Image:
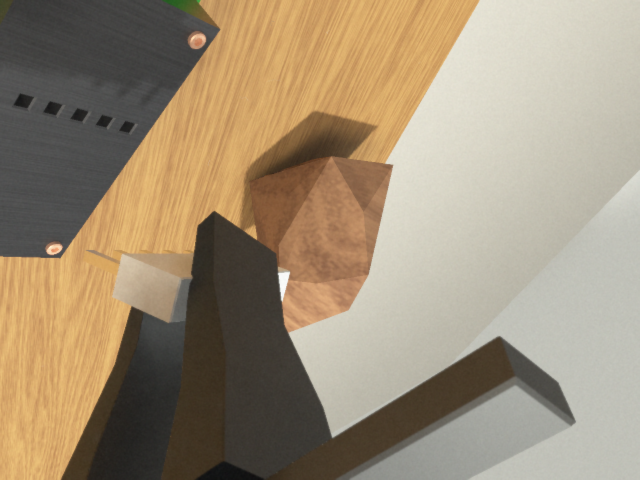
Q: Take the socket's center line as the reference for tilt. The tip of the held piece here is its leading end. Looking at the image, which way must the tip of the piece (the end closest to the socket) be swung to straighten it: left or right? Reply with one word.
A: right

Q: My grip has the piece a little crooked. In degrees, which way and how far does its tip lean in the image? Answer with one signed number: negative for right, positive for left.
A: 27.5°

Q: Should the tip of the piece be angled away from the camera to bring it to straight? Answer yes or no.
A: no

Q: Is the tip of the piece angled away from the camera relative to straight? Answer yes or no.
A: yes

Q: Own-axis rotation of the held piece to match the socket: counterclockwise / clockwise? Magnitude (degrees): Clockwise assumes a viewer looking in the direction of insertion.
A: Counterclockwise, 1.4 degrees
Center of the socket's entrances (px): [80, 116]
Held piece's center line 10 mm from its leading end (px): [173, 267]
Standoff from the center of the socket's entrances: 48.0 mm
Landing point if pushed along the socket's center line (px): [63, 123]
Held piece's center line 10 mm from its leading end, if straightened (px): [160, 286]
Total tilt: 31.1 degrees
